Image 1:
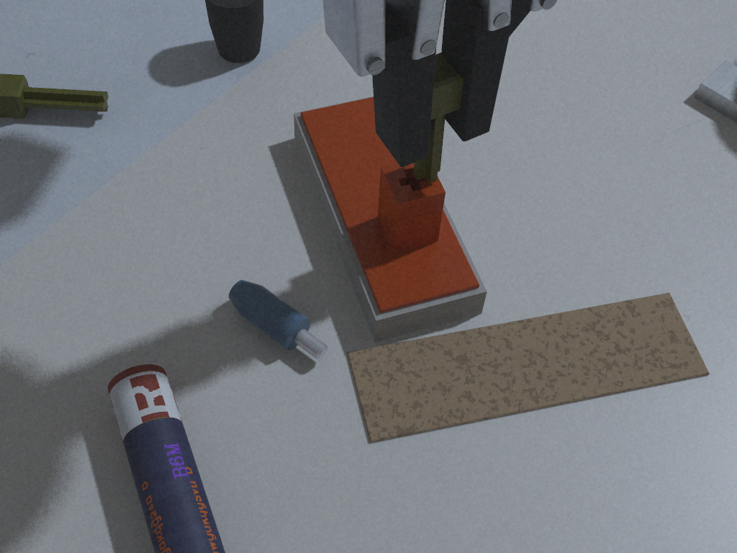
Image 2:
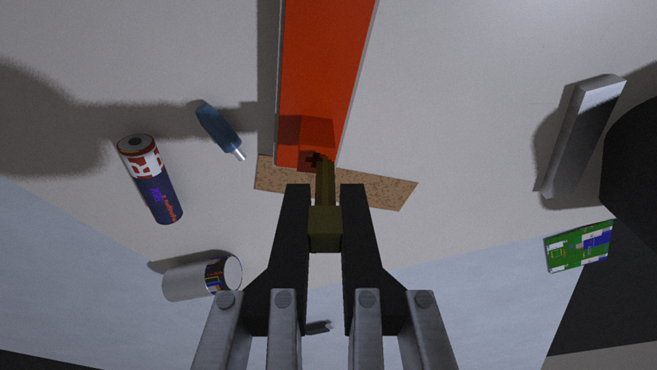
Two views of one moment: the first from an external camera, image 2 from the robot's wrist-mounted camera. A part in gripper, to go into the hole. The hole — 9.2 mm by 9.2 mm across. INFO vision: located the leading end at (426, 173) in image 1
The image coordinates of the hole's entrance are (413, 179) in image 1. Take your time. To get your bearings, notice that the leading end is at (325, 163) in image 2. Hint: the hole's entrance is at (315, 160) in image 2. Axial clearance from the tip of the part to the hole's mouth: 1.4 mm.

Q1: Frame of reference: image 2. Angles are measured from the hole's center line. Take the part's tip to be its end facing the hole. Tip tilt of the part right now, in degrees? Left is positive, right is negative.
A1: -2°

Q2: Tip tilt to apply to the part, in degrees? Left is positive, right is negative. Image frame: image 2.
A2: +2°

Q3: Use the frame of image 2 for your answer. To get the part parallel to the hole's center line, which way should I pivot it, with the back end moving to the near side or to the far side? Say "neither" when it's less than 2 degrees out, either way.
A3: neither

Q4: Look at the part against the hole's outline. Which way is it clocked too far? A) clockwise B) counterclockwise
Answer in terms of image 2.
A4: B

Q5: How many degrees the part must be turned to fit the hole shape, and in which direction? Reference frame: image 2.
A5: 10° clockwise

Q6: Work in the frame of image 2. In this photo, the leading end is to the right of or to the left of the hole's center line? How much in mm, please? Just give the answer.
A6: Right, 4.5 mm

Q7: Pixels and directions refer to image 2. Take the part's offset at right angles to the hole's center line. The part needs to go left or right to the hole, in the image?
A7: Left

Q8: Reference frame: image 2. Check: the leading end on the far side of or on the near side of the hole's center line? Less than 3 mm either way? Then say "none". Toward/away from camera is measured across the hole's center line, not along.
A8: none

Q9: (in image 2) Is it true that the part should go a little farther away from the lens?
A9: No

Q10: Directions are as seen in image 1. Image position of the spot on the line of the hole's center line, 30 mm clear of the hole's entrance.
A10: (420, 112)

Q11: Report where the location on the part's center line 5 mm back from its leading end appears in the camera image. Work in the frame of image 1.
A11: (427, 162)

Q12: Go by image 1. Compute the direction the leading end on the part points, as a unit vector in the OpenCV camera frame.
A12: [0.00, 0.56, 0.83]

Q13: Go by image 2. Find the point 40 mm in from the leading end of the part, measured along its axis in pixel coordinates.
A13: (325, 233)

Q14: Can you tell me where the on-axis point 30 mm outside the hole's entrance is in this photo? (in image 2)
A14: (316, 209)

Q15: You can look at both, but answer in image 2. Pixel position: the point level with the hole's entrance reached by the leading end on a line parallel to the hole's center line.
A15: (325, 161)

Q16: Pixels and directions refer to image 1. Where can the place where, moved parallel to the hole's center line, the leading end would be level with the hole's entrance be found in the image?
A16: (426, 176)
